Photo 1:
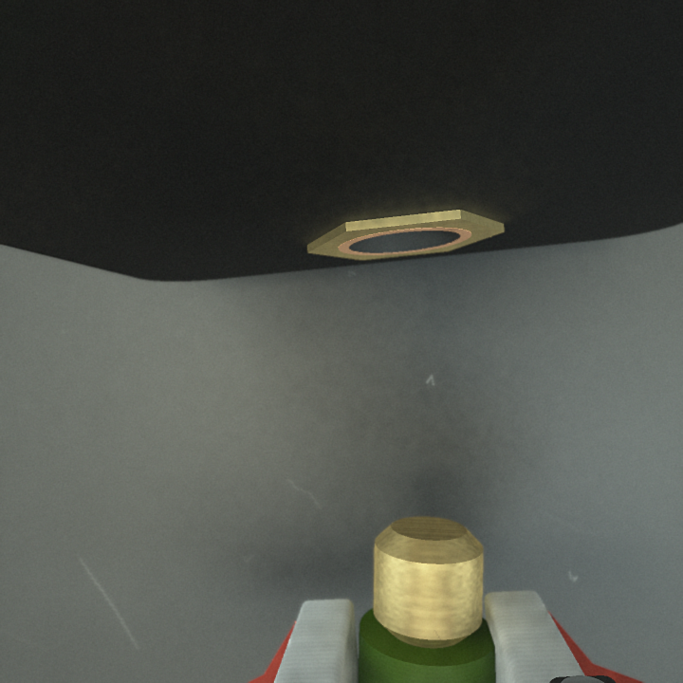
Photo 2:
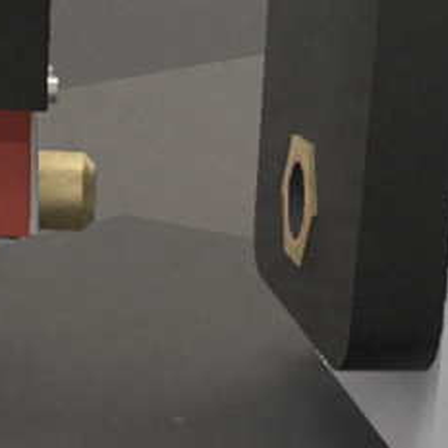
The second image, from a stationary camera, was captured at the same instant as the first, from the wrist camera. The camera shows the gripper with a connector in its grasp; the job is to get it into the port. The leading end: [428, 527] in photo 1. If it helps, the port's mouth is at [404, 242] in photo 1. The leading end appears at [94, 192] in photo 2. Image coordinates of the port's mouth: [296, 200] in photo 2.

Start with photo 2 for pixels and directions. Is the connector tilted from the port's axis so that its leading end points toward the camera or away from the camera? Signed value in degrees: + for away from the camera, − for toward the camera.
-6

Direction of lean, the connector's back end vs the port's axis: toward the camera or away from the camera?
Away

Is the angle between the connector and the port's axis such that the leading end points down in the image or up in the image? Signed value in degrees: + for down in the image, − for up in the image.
1

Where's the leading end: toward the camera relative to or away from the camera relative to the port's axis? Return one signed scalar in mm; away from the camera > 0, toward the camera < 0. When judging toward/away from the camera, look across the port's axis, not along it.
0.0
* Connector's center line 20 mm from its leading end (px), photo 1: [425, 671]
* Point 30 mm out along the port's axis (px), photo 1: [422, 458]
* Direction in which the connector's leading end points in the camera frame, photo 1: [0.02, -1.00, -0.02]
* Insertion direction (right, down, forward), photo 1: [-0.09, -1.00, 0.01]
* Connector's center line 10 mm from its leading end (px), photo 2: [41, 190]
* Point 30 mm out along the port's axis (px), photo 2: [144, 195]
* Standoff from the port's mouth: 39.5 mm
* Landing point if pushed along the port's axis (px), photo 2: [296, 199]
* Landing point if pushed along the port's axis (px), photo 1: [404, 242]

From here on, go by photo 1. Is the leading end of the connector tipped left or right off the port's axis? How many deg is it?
Right, 6 degrees

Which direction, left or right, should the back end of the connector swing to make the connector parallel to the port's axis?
Right
